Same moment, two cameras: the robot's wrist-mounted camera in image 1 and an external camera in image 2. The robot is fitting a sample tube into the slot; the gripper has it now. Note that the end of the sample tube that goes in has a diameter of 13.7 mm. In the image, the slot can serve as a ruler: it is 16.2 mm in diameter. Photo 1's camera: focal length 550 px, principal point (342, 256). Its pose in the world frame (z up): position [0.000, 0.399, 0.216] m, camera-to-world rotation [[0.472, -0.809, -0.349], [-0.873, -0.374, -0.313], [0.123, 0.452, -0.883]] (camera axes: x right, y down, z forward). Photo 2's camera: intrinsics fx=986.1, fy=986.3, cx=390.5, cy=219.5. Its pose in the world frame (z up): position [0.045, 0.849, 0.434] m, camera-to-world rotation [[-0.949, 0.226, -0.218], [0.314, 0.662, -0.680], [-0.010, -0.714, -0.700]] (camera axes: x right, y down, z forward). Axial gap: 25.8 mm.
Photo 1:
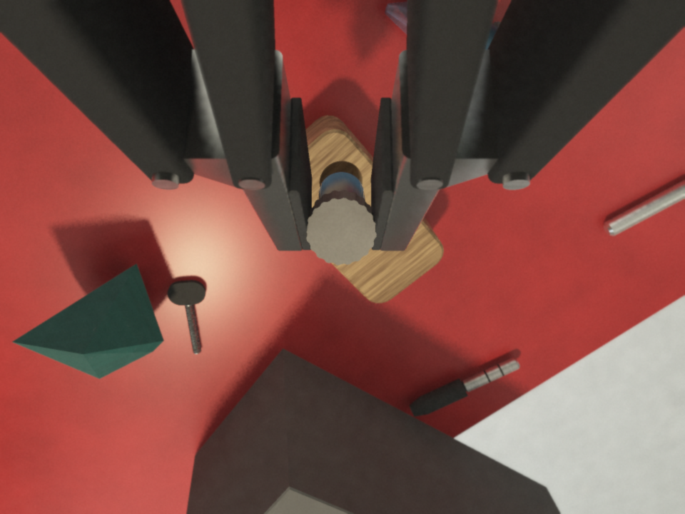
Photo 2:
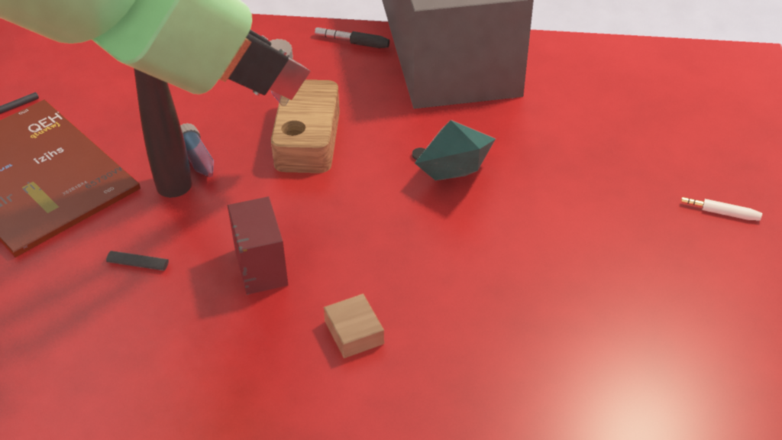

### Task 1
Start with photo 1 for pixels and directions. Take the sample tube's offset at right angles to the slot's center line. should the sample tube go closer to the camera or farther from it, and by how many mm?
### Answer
farther from the camera, 8.7 mm

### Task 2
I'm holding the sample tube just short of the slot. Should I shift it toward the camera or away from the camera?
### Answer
I should shift it away from the camera.

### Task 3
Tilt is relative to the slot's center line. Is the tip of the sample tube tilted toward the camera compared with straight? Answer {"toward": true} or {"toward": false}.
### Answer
{"toward": false}

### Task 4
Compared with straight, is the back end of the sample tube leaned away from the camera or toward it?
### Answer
Toward the camera

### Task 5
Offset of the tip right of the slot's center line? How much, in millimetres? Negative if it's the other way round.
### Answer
-0.2

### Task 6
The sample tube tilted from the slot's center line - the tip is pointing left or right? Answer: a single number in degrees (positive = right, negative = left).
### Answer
+5

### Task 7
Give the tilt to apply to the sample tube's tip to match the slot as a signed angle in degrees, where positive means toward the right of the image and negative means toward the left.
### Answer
-5°
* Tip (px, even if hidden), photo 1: (341, 184)
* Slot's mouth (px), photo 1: (341, 182)
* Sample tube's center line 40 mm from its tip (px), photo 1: (341, 222)
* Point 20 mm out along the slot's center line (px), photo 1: (348, 201)
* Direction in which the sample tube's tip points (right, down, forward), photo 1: [0.00, -0.36, 0.93]
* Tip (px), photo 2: (283, 104)
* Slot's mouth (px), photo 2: (293, 127)
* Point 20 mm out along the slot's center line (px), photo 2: (291, 103)
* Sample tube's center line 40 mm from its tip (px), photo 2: (278, 58)
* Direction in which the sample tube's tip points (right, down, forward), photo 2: [-0.01, 0.59, 0.80]
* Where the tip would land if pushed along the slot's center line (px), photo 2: (287, 135)
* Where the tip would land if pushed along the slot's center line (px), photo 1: (332, 160)
